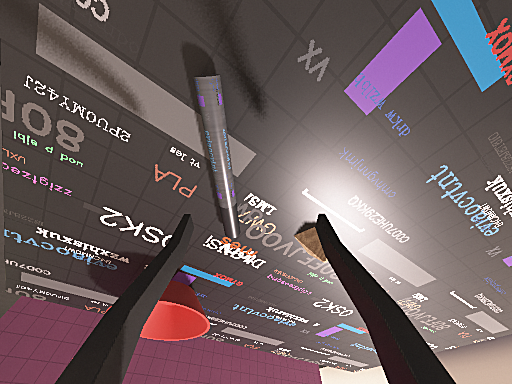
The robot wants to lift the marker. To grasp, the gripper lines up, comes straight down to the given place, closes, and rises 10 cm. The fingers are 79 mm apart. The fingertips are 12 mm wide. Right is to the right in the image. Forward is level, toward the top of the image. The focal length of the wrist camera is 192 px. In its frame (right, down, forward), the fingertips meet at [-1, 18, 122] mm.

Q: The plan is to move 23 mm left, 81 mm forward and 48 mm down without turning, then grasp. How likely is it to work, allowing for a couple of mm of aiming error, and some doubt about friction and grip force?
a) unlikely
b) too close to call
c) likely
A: b

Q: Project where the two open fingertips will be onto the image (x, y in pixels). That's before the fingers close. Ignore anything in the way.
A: [146, 64] and [281, 64]

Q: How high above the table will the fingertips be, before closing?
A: 9 mm
